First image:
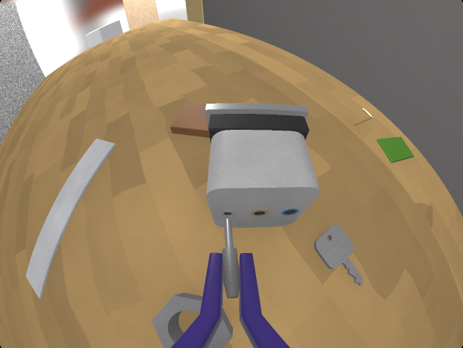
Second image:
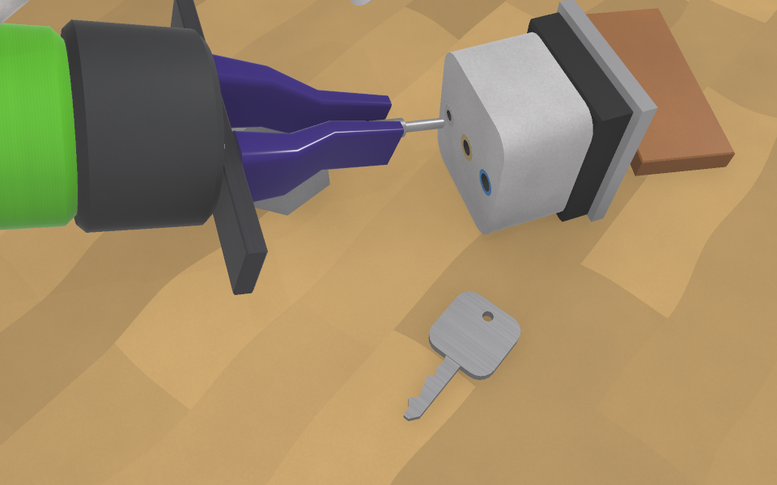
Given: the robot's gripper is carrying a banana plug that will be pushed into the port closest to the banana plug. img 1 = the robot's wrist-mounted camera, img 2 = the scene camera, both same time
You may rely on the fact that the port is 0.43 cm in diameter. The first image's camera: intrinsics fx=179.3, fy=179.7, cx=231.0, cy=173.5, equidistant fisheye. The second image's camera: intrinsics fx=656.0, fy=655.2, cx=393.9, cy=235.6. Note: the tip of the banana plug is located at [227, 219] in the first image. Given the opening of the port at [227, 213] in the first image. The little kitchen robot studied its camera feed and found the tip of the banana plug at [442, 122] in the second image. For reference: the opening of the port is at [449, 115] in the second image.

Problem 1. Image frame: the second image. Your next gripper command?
Swing the banana plug's rear end 7° toward the bottom of the picture and 15° further from the camera, pivoting on its tip. Shift the banana plug 2.1 mm toward the top of the picture and 2.7 mm nearer to the camera. Then guide it straight in.
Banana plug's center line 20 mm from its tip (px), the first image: [229, 253]
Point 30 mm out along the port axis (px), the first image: [226, 271]
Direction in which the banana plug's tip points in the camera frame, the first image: [-0.06, -0.66, 0.75]
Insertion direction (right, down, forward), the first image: [0.00, -0.84, 0.54]
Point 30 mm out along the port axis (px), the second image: [373, 135]
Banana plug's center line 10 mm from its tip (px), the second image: [420, 125]
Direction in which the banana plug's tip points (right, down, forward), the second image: [0.88, -0.17, 0.45]
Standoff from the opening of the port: 2.3 mm
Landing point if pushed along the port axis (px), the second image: [448, 121]
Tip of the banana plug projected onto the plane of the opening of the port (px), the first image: [227, 215]
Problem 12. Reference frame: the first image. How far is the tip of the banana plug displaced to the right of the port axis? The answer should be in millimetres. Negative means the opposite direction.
0.1
